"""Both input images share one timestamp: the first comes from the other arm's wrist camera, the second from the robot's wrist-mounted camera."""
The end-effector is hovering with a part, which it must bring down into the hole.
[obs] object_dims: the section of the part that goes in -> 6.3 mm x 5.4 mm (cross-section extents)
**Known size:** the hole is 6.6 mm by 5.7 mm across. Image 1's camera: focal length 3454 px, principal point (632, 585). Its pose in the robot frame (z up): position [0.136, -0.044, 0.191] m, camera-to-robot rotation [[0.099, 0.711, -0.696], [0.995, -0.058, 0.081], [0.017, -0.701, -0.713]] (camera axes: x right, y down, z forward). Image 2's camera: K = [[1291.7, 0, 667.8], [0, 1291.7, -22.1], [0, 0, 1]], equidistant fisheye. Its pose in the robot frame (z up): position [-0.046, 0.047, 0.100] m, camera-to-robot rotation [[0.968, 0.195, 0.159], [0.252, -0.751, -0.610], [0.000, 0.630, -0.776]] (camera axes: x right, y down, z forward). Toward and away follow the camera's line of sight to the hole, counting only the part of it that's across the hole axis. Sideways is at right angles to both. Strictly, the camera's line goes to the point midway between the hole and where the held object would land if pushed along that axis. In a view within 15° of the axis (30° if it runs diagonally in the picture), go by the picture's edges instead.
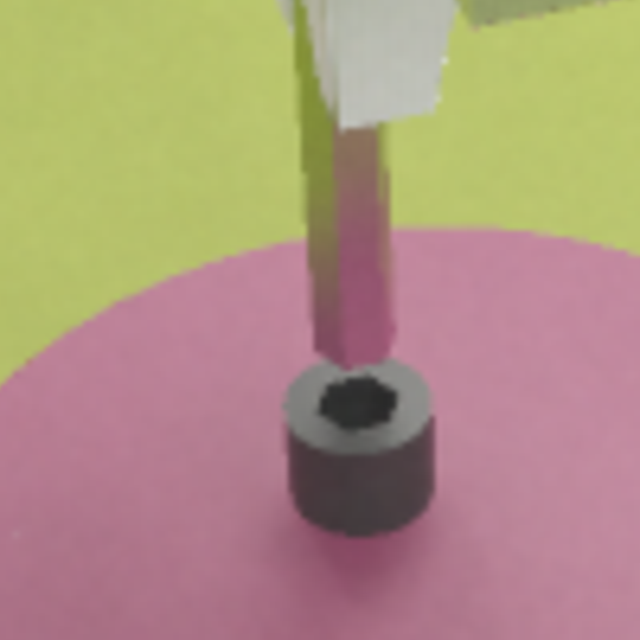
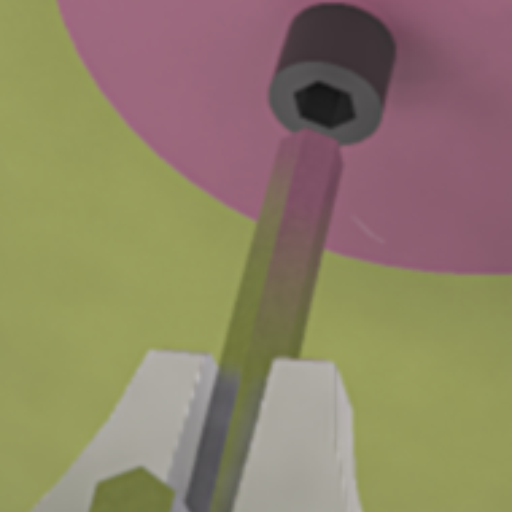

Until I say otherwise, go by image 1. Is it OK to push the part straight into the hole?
Yes. It's lined up and straight, so guide it straight in.
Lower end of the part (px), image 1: (355, 346)
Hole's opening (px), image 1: (358, 403)
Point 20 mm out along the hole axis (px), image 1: (347, 194)
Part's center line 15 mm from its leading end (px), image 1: (346, 186)
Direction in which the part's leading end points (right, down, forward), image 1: [-0.02, 0.70, 0.71]
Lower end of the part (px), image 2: (313, 149)
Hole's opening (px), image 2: (324, 105)
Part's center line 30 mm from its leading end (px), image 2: (243, 429)
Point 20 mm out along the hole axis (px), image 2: (281, 271)
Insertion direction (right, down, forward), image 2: [0.00, -0.63, 0.78]
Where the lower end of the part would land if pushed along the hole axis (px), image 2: (324, 105)
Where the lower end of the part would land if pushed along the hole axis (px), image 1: (358, 403)
